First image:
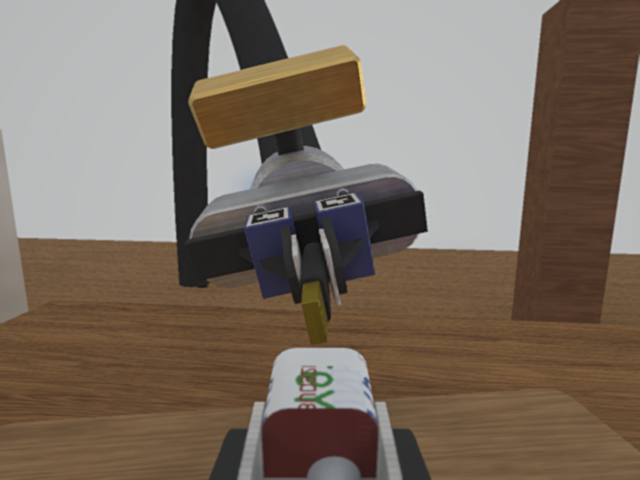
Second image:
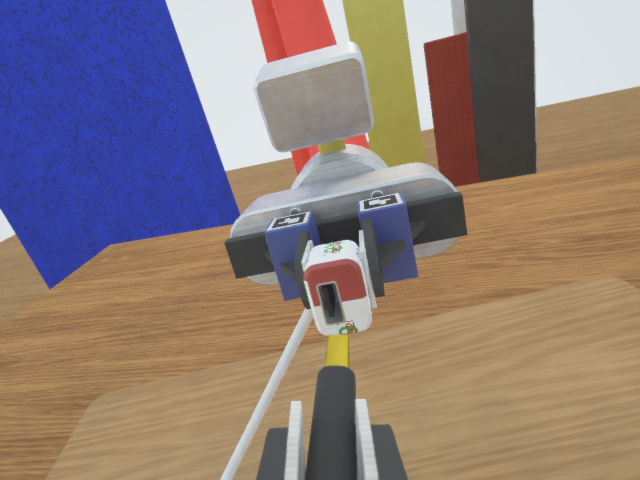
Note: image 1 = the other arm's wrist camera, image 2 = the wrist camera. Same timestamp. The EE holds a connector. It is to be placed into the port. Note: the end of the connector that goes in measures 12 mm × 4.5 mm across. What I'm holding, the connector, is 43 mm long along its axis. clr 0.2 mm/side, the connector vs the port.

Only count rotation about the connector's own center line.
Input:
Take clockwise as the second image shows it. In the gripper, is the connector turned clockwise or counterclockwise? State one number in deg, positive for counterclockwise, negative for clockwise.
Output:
0
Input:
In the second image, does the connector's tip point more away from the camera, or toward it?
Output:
Away
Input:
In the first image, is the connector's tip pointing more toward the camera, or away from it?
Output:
Toward
